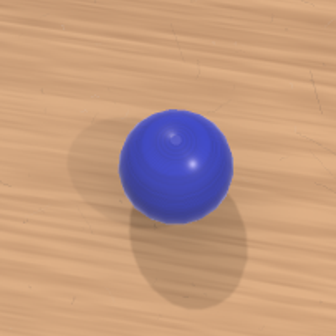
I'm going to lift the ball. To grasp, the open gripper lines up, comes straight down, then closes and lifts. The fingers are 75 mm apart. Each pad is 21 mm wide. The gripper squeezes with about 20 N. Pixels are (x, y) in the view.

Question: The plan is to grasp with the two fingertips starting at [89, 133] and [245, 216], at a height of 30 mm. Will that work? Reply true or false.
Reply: true
